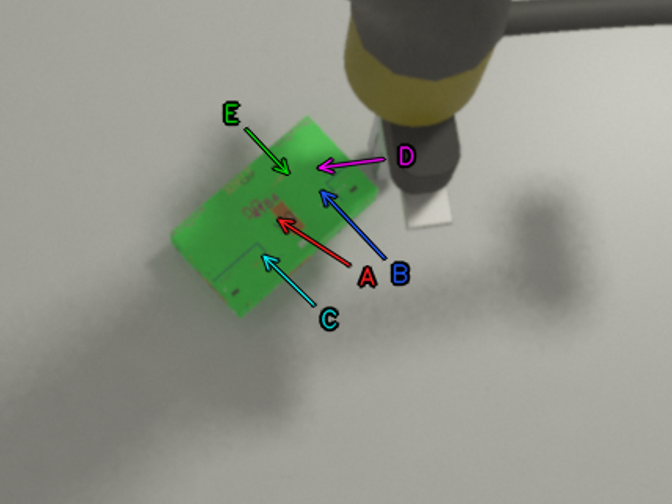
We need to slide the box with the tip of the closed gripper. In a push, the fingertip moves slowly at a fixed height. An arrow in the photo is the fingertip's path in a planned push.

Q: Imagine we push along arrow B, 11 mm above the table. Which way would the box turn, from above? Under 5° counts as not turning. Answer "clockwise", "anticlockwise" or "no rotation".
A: anticlockwise
